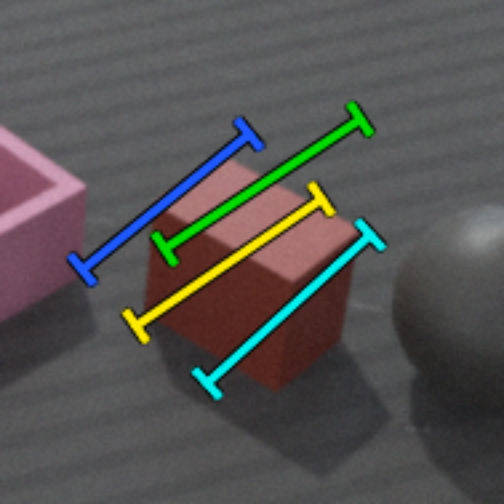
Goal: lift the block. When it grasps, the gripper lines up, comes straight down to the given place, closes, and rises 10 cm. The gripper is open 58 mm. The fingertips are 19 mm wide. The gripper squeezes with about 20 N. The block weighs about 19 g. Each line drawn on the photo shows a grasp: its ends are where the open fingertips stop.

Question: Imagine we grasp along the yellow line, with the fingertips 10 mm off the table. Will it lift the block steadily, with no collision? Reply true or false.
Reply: true
